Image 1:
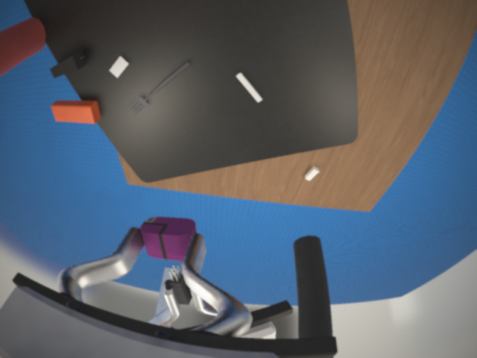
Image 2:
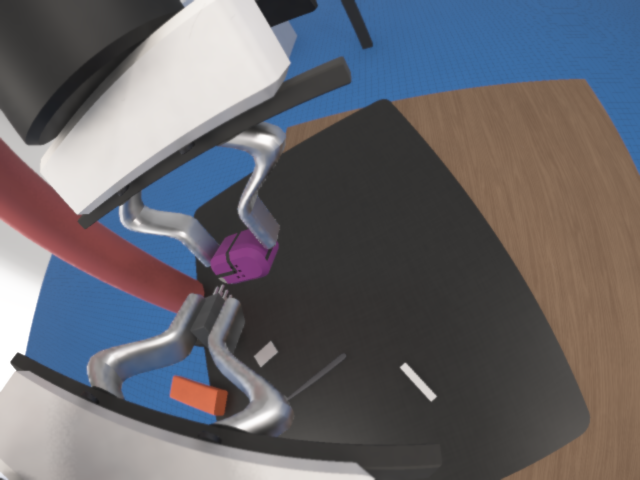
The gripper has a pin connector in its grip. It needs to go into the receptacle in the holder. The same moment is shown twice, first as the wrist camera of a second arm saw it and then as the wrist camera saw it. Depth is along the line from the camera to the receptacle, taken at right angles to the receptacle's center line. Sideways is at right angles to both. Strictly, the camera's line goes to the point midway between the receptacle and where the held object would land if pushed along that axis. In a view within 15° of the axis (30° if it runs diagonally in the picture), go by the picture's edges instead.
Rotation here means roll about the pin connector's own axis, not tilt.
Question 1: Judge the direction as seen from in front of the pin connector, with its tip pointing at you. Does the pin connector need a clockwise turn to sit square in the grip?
no
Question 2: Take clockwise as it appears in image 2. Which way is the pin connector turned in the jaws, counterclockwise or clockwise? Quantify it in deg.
26 degrees counterclockwise
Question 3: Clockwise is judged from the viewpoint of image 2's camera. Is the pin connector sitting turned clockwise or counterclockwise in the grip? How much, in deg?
26 degrees counterclockwise
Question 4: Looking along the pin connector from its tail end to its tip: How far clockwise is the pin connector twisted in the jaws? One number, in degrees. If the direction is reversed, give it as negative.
-26
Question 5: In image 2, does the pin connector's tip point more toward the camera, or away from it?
away
